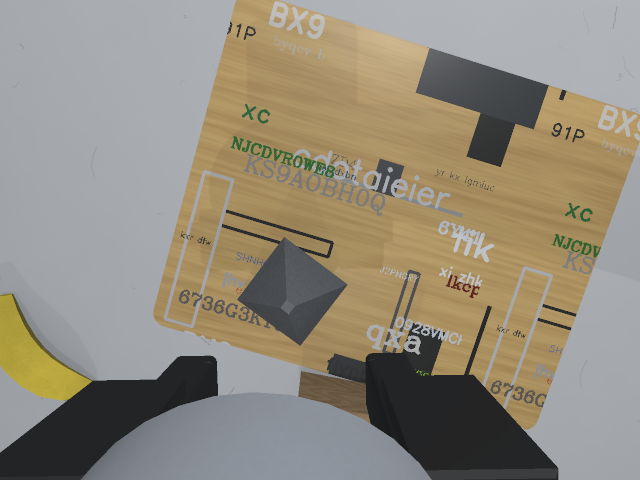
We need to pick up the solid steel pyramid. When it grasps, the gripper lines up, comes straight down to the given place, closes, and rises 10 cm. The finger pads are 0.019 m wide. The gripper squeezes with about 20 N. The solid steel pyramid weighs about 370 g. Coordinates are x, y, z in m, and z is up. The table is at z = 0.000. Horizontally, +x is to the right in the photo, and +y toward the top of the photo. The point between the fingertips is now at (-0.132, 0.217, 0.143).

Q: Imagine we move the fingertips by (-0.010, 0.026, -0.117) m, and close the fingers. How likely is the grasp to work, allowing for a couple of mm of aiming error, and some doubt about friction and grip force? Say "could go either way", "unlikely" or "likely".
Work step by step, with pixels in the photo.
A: Open fingertips: (249, 257) and (327, 256)
Their height above the table: 0.027 m
Way in: clear.
Between the pads: nothing. They close 0.003 m short of it.
Answer: unlikely

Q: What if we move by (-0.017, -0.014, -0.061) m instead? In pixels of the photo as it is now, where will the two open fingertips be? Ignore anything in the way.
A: (217, 352) and (316, 351)

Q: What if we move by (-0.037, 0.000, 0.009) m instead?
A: (91, 395) and (249, 393)
